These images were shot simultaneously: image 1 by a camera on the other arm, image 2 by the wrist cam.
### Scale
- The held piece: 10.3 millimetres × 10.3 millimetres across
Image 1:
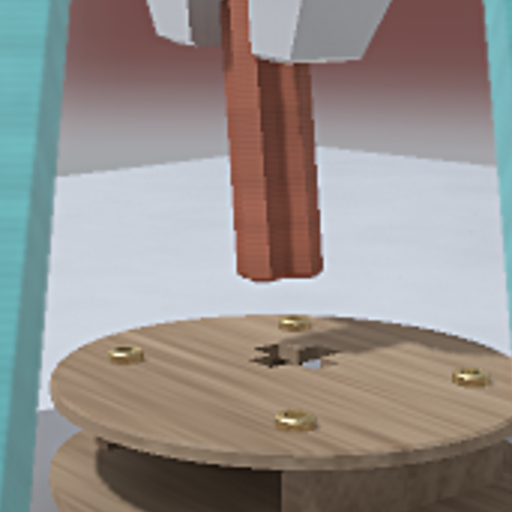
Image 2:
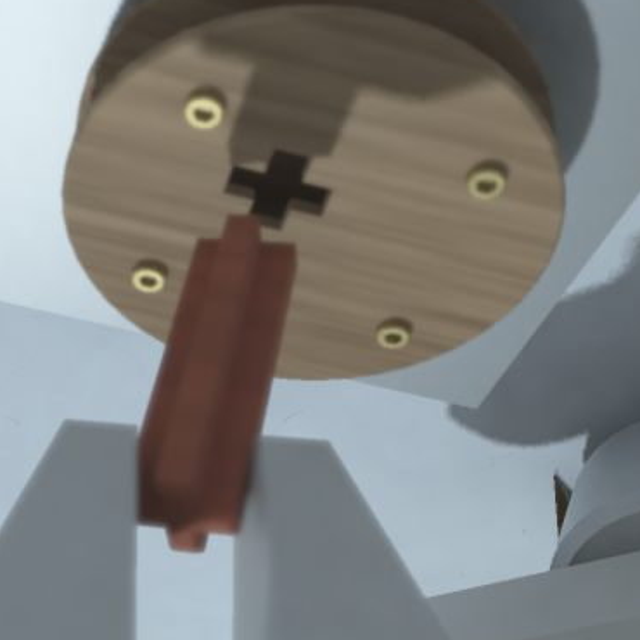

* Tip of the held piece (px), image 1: (280, 277)
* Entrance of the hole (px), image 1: (295, 356)
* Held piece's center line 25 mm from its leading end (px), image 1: (266, 73)
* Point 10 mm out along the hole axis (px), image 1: (297, 275)
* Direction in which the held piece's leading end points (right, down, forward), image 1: [0.07, 1.00, 0.00]
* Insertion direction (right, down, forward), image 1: [-0.02, 1.00, 0.09]
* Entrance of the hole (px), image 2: (277, 191)
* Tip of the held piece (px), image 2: (248, 247)
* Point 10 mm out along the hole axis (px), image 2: (274, 256)
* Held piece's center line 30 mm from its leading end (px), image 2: (189, 478)
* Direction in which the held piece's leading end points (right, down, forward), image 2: [0.21, -0.74, 0.64]
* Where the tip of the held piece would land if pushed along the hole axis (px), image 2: (253, 187)
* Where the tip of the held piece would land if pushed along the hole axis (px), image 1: (279, 351)

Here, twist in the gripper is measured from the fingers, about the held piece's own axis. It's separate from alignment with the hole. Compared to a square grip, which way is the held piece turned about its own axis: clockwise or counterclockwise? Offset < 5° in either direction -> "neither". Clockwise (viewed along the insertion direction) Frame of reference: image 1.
Counterclockwise

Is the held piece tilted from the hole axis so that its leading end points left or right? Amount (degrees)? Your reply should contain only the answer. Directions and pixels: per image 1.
Right, 4.9°

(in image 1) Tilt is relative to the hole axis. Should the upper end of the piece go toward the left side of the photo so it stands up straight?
No

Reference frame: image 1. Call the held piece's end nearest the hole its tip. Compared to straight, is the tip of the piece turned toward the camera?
Yes

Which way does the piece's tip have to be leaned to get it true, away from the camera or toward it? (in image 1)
Away

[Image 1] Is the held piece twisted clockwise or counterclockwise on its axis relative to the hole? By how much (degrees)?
Counterclockwise, 21.3°

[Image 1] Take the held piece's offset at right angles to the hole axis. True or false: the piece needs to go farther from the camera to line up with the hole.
False

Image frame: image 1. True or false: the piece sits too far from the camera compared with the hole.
True

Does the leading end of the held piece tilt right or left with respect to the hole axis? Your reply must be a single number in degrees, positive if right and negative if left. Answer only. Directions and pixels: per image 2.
6.9

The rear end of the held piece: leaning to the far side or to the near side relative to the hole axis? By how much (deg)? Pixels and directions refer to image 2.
Near side, 1.3°
